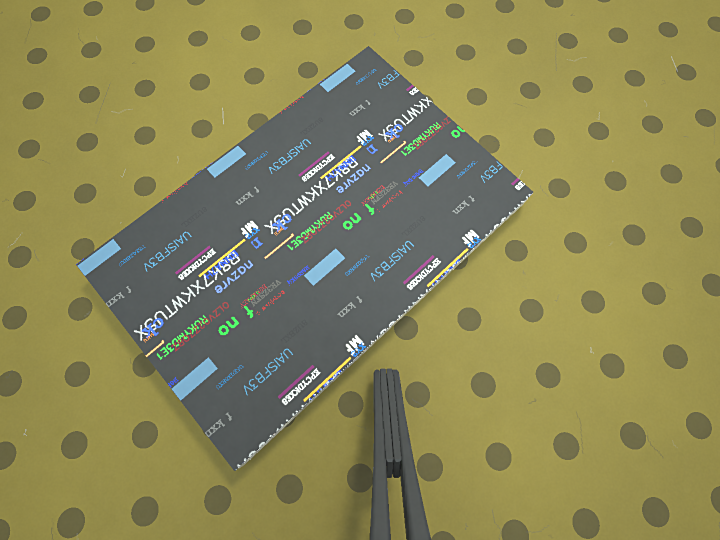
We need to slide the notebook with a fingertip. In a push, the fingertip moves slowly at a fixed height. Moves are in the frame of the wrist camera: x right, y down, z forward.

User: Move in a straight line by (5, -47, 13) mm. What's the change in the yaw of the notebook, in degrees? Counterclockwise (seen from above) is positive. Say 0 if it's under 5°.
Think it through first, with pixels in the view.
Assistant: The push goes from (385, 376) to (395, 247).
In the view, it goes mostly up.
The center of mass is at (312, 233).
The push's line passes right of the center of mass.
Pushing up, right of the center of mass, turns it counterclockwise.
Answer: 18
